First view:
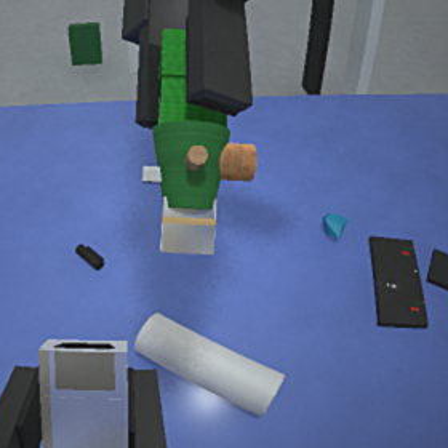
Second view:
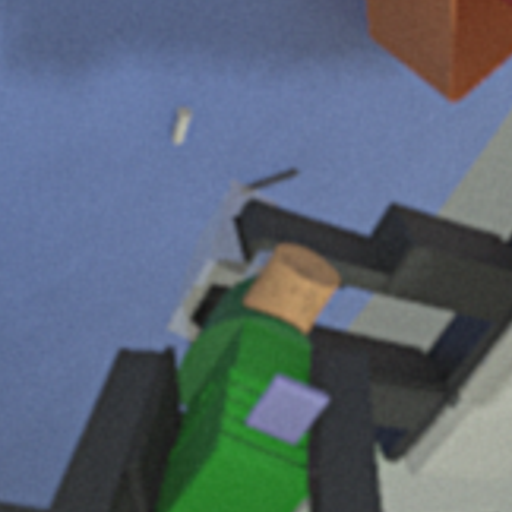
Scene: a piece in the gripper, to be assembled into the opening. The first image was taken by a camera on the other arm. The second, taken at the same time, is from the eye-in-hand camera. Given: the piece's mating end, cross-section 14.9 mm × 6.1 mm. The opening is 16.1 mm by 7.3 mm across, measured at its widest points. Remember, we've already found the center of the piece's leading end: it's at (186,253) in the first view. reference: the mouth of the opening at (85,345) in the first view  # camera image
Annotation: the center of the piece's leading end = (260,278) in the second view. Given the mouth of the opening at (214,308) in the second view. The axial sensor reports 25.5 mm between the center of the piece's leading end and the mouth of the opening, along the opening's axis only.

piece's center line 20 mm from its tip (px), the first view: (189,182)
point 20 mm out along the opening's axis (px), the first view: (84,275)
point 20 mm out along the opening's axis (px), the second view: (201,359)
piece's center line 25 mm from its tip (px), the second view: (251,346)
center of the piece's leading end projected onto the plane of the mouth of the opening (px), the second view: (271,218)
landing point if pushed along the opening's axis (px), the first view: (187,343)
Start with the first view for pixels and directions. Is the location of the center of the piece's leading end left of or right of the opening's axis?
right
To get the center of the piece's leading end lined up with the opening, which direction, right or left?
left
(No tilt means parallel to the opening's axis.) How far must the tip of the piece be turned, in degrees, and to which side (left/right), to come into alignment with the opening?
5 degrees, right
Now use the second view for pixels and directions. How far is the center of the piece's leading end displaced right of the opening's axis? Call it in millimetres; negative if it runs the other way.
+7.8
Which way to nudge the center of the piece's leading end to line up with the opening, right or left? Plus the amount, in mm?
7.8 mm left
